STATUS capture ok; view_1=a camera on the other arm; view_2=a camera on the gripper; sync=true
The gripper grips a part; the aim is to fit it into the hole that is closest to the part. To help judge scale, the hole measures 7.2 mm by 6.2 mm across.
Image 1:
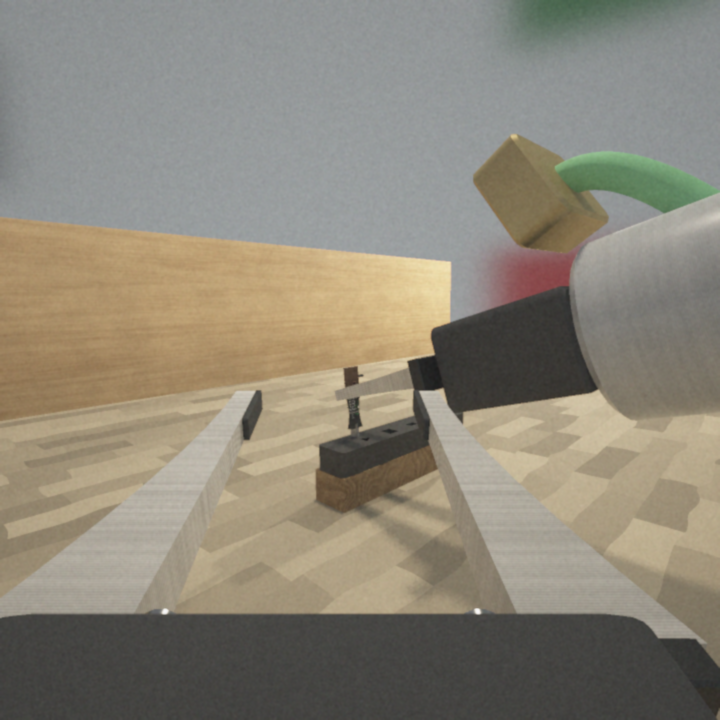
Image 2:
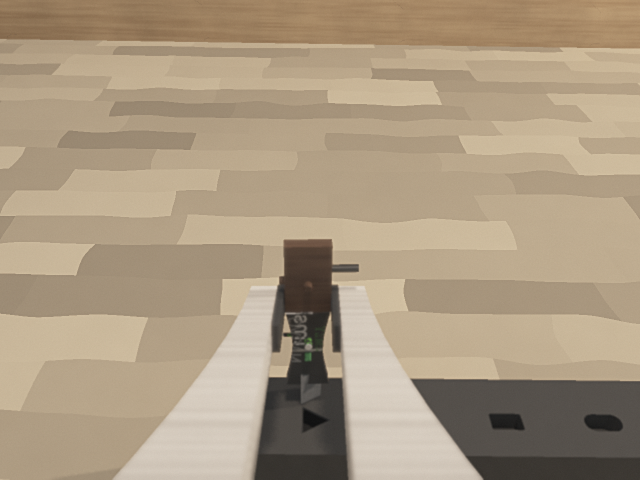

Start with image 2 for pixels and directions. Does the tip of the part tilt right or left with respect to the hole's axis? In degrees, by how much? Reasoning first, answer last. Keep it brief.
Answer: Tip at [307, 395]
30 mm back along its center line: [307, 300]
If it were straight, that would be at [308, 307]
The difference has a component of 0.8 px left
At about 4.38 px/mm, that's 0.8 / 4.38 = 0.2 mm
Its upper end leans asin(0.2 / 30) = 0° that way
Answer: 0 degrees

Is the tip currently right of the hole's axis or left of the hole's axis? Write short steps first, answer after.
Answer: Tip at [307, 395], hole at [311, 419]
Gap along the axis ≈ 0.4 mm
Pushed straight in, it lands at [307, 396]
Its miss has a component of 4.3 px left
Scale that way ≈ 3.99 px/mm
Offset = 4.3 / 3.99 = 1.1 mm
Answer: Left

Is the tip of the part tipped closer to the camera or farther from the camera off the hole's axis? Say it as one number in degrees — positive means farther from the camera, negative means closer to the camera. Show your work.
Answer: If it were straight, the part would be seen about 40° from end-on
It's seen about 45° from end-on
Its upper end leans 45 - 40 = 5° farther from the camera, so its tip points closer to the camera
Answer: -5

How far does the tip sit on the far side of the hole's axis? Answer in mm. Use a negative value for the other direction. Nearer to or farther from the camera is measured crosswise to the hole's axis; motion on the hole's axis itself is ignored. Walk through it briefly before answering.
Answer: Image 2: tip at [307, 395], hole at [311, 419]
Image 1: tip at [356, 436], hole at [365, 439]
Let g be the gap along the axis, d the offset away from image 2's camera, and s the offset to the right in image 2
s ≈ -1.1 mm
In image 2 it looks 5.9 mm out along the axis: 0.61 g + 0.79 d = 5.9
In image 1 it looks 1.6 mm out along the axis: 0.95 g + 0.21 d + 0.22 s = 1.6
Solving: g = 0.3 mm, d = 7.2 mm
Answer: 7.2

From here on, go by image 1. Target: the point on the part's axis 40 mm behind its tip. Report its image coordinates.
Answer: [351, 375]

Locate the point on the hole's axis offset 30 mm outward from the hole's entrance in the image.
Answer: [364, 392]

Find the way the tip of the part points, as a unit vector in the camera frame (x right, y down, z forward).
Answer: [0.08, 0.99, 0.06]

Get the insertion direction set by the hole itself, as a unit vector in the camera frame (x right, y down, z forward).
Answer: [0.01, 0.99, 0.12]

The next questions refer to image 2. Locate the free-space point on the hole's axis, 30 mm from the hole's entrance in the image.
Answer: [312, 331]

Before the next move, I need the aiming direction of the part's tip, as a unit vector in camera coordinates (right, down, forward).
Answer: [-0.01, 0.86, 0.51]

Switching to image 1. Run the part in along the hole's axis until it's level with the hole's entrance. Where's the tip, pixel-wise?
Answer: [356, 437]
